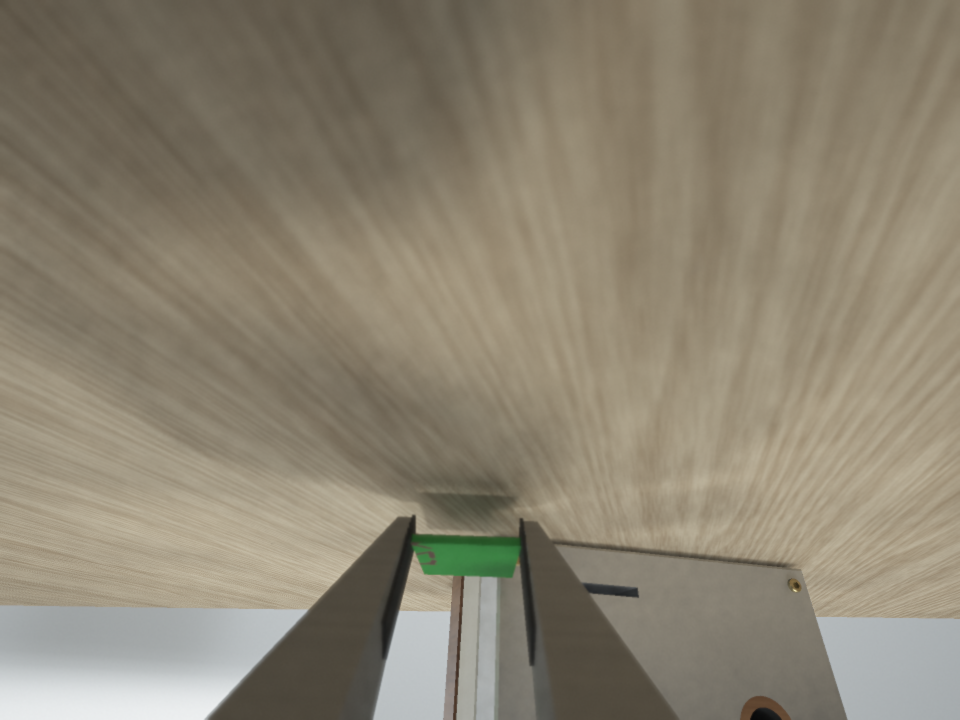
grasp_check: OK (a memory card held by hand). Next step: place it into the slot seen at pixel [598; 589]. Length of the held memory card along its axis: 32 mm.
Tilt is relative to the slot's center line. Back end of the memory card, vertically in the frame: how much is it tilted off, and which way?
7°, up
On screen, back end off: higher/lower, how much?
Higher, 7°
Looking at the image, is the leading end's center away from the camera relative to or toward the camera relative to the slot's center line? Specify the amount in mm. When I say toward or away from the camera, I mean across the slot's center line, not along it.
toward, 33.7 mm
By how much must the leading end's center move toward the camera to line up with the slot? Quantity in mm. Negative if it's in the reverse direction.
-33.7
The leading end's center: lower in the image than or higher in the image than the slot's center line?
higher
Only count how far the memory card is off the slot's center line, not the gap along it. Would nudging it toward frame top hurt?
Yes
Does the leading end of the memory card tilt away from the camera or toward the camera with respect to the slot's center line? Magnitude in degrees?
away, 9°
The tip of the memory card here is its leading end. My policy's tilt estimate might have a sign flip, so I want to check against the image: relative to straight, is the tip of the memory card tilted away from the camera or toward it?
The tip is tilted away from the camera.
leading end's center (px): [468, 572]
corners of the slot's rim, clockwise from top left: [557, 580], [637, 587], [639, 597], [558, 590]
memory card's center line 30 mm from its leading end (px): [466, 542]
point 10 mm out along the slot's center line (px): [613, 583]
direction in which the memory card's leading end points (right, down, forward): [0.01, 0.58, 0.82]
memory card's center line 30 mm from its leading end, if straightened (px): [493, 547]
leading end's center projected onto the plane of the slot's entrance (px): [466, 574]
